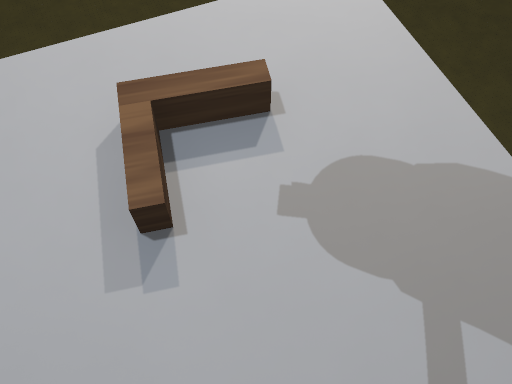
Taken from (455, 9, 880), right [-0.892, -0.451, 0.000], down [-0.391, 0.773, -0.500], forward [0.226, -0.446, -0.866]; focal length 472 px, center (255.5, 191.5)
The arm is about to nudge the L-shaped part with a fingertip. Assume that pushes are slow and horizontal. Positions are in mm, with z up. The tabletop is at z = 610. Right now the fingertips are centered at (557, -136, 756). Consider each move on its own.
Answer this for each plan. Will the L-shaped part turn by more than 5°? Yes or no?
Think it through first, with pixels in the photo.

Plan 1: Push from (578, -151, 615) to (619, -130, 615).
Center of mass: (175, 125)
Path: (202, 135) to (136, 135)
The line of the push goes through the center of mass.
That leaves almost no lever to turn it.
Answer: No

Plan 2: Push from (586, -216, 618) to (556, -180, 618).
Center of mass: (175, 125)
Path: (236, 66) to (249, 114)
Looking along the push, its line passes 52 mm left of the center of mass.
Pushing on the left turns it clockwise.
Answer: Yes

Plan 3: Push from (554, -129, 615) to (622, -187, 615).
Center of mass: (175, 125)
Path: (216, 172) to (175, 79)
Looking along the push, its line passes 14 mm right of the center of mass.
Pushing on the right turns it counterclockwise.
Answer: Yes

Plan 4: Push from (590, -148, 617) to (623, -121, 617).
Center of mass: (175, 125)
Path: (184, 130) to (123, 141)
Looking along the push, its line passes 2 mm right of the center of mass.
That leaves almost no lever to turn it.
Answer: No
